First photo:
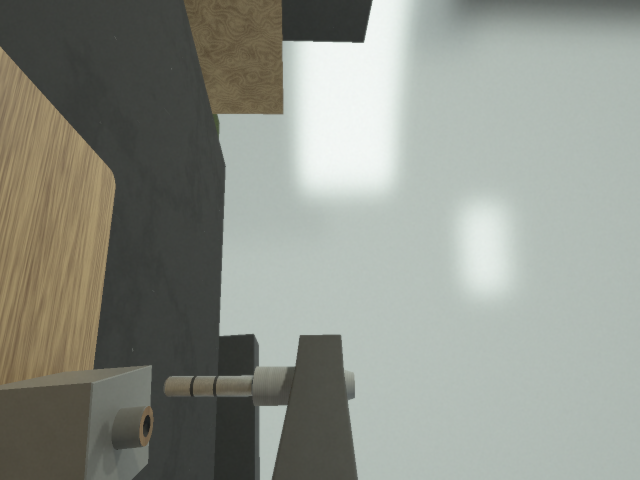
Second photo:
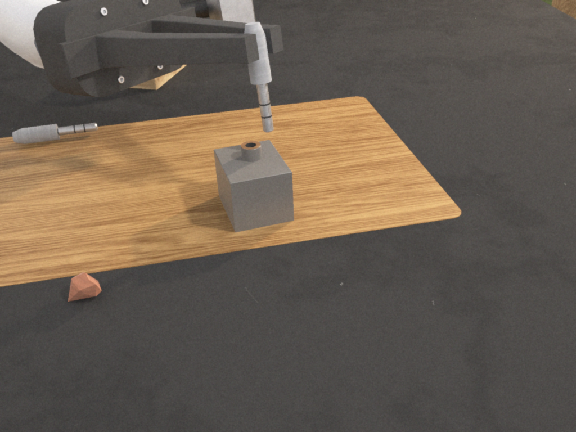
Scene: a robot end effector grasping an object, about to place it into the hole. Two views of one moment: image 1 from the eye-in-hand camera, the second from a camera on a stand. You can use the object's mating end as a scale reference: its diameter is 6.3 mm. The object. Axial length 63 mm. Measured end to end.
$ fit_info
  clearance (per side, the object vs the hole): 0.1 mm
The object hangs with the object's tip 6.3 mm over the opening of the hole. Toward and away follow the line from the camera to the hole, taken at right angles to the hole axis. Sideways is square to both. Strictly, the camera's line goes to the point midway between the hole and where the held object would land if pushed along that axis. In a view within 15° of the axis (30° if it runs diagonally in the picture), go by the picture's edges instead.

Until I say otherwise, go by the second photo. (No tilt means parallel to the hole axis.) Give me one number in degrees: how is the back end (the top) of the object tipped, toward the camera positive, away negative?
-6°
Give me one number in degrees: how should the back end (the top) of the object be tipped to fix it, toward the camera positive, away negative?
+6°
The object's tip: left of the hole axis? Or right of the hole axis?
right
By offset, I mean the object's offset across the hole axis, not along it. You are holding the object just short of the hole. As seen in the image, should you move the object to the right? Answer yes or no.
No
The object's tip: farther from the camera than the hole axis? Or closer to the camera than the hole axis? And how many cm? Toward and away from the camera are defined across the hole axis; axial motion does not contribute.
farther, 0.4 cm
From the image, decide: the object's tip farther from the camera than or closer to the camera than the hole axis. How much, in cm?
farther, 0.4 cm
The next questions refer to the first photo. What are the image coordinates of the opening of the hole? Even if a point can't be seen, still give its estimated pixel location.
(146, 425)
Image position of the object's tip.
(166, 386)
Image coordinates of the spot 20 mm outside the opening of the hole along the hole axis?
(209, 419)
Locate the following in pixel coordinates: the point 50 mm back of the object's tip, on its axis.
(316, 385)
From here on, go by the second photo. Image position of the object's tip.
(268, 131)
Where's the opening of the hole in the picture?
(250, 145)
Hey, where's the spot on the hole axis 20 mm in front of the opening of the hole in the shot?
(248, 113)
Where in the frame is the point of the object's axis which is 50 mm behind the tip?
(255, 46)
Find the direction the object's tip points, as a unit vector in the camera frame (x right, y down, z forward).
[0.13, 0.88, 0.45]
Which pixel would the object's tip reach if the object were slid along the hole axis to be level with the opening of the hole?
(269, 140)
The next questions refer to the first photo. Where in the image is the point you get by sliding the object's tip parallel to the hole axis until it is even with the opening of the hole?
(146, 388)
